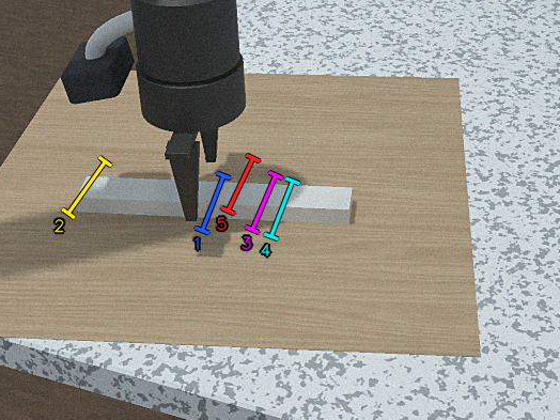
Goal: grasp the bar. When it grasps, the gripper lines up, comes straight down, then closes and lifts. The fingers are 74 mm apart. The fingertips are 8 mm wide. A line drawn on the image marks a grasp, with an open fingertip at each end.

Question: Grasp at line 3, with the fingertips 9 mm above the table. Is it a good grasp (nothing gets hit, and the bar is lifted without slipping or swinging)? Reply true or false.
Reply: true
